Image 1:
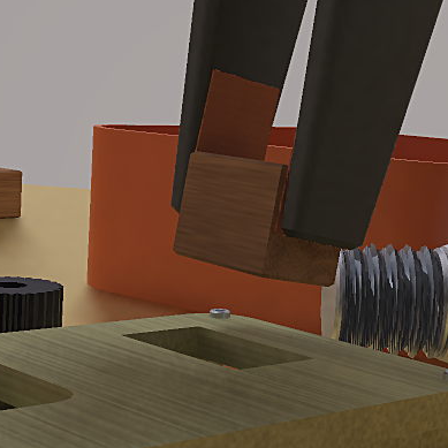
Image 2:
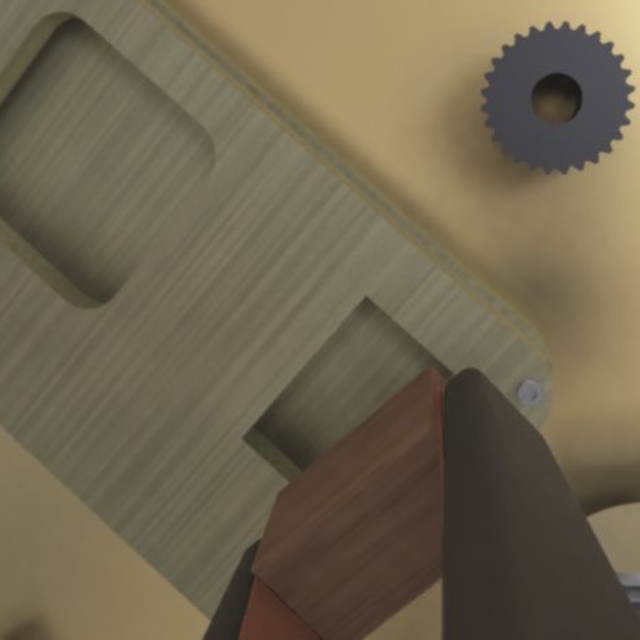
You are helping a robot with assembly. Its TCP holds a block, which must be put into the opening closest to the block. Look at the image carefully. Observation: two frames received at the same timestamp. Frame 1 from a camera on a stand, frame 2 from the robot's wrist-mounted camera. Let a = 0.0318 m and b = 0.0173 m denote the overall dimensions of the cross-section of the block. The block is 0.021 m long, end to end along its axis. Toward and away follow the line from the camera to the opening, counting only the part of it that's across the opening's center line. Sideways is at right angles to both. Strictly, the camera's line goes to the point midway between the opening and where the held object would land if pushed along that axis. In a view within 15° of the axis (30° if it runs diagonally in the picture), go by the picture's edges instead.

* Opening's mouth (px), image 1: (215, 346)

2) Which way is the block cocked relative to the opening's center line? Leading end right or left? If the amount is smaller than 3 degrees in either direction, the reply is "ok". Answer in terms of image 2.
Left

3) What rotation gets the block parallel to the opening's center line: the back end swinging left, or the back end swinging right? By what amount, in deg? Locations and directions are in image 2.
Left, 8.5 degrees

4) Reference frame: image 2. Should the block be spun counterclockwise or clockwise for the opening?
Counterclockwise

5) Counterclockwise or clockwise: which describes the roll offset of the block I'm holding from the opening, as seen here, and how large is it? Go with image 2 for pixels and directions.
Clockwise, 7.5°.
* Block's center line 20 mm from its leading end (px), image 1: (269, 170)
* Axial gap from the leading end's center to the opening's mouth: 0.0137 m
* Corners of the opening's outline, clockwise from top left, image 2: (366, 295), (455, 374), (325, 515), (240, 438)
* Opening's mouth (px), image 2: (345, 407)
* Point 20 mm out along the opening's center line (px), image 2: (316, 449)

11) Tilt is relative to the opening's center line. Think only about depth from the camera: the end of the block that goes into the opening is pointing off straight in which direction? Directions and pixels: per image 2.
Toward the camera

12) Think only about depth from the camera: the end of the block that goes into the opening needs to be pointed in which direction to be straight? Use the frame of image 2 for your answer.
Away from the camera
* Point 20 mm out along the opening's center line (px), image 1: (221, 242)
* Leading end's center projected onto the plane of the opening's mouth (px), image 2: (404, 436)
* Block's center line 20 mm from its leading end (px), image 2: (383, 542)

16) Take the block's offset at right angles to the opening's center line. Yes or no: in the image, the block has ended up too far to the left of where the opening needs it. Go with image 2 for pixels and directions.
No

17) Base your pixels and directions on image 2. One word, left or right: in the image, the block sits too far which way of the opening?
right
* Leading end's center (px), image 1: (250, 270)
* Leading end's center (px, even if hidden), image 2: (391, 466)
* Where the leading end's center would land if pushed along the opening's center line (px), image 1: (246, 338)
